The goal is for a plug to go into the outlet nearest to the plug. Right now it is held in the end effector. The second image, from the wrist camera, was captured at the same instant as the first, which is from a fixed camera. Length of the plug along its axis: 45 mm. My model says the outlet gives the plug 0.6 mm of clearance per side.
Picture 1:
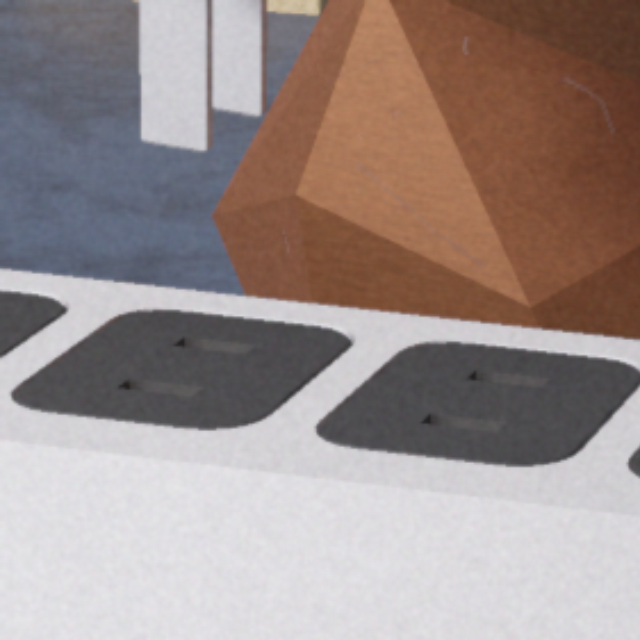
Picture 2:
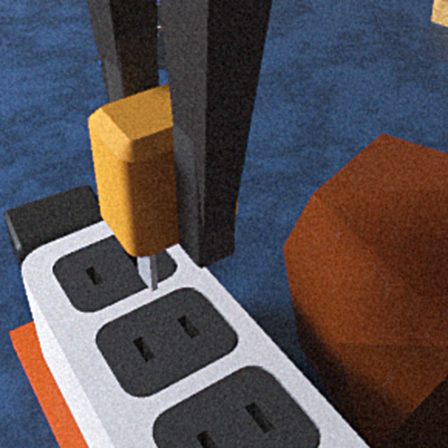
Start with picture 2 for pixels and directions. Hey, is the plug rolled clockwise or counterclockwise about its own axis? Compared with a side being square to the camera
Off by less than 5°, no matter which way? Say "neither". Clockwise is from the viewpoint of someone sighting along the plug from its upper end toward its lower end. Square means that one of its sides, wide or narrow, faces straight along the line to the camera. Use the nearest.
Counterclockwise

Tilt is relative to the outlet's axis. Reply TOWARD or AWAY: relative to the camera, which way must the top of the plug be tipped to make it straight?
AWAY

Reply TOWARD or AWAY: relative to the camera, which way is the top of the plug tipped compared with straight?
TOWARD

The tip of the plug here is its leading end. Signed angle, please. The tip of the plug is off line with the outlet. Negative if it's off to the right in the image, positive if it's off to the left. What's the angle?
1.6°

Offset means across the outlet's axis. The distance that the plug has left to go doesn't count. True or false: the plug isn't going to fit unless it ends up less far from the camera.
False

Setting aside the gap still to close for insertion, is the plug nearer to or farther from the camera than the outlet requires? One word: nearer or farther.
nearer
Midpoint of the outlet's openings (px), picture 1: (187, 366)
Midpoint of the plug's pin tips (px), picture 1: (205, 128)
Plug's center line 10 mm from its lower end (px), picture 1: (204, 24)
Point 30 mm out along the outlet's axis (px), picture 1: (165, 59)
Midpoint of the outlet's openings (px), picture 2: (166, 337)
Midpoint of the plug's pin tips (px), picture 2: (172, 271)
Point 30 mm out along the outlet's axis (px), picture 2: (155, 246)
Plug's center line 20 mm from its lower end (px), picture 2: (169, 205)
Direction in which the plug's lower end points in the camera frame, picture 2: [0.04, 0.82, 0.57]
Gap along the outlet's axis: 22.9 mm
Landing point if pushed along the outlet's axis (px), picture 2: (179, 339)
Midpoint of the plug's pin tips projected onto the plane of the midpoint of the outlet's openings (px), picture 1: (220, 360)

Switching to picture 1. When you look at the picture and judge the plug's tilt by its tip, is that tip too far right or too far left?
The tip is too far left.

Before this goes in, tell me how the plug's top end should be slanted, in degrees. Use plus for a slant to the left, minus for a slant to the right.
+3.6°
